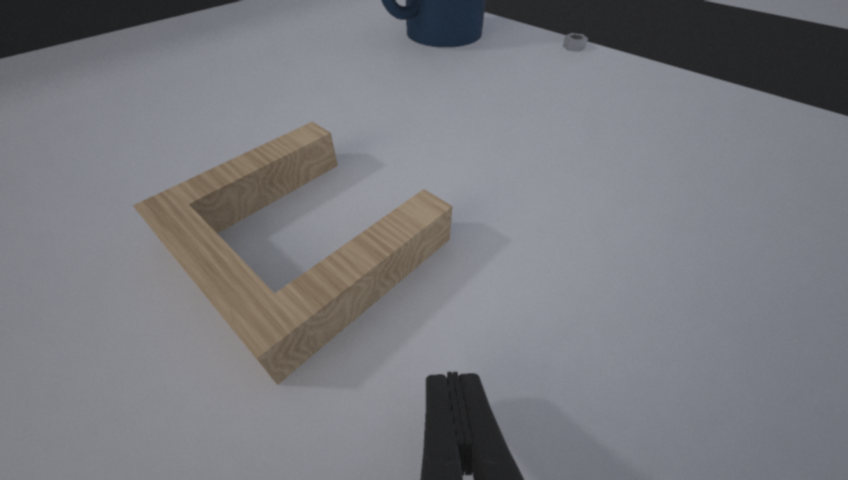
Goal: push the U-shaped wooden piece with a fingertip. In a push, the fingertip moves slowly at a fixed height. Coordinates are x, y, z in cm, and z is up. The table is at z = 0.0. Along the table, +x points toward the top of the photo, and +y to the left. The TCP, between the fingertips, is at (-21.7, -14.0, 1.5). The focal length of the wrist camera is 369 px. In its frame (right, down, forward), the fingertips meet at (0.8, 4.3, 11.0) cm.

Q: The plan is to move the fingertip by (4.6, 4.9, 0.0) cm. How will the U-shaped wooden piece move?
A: It slides along with almost no turn.

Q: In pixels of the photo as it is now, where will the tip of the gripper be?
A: (316, 263)

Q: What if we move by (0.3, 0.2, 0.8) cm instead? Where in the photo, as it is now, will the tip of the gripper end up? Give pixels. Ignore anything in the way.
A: (444, 363)
